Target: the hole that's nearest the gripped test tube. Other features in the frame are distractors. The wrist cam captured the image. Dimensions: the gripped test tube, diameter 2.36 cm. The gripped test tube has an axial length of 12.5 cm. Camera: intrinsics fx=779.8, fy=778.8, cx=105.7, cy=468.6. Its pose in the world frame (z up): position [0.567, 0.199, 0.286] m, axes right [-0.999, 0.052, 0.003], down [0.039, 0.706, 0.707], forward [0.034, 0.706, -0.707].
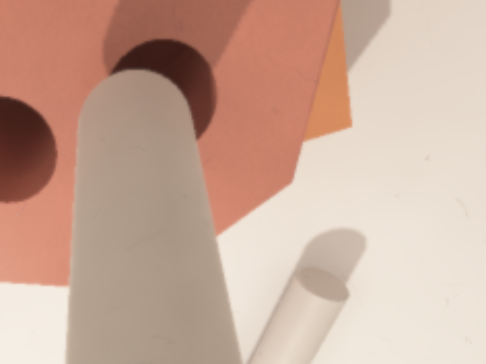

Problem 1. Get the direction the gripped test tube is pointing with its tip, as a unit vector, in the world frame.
[0.00, 0.00, -1.00]
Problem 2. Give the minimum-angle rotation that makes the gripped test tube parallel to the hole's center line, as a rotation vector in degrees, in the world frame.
[0, 0, 0]
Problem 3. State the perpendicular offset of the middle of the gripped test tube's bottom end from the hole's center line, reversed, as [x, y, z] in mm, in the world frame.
[-6.0, -1.3, 0.0]
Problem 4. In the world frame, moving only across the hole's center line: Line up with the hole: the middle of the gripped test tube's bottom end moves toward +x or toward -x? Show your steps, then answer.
Move to the right ≈ 6.1 mm, along [-1.00, -0.10, 0.00]
Move away from the viewer ≈ -0.7 mm, along [-0.10, 1.00, 0.00]
x: 6.1 × -1.0 + -0.7 × -0.1 = -6.0 mm
Answer: -x
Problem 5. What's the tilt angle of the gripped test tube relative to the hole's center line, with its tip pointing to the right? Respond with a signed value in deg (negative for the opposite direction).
0
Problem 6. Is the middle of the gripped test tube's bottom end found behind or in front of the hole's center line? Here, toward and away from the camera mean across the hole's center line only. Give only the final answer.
behind
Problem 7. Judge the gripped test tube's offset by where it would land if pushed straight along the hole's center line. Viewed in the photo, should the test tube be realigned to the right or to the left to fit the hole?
Right
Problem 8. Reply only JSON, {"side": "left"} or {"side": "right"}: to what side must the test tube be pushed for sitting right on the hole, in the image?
{"side": "right"}
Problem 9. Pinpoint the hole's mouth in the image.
(160, 100)
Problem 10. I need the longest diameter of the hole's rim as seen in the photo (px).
119 px
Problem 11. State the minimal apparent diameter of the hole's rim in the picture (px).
111 px
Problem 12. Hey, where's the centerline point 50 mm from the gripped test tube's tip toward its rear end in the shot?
(143, 250)
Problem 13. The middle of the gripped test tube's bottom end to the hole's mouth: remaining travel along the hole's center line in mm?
11.1 mm
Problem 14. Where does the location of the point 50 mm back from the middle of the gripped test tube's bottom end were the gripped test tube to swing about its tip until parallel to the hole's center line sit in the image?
(143, 250)
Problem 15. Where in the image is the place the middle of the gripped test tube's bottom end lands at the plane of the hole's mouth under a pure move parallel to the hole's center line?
(133, 108)
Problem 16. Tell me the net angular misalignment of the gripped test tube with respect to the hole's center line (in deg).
0 degrees
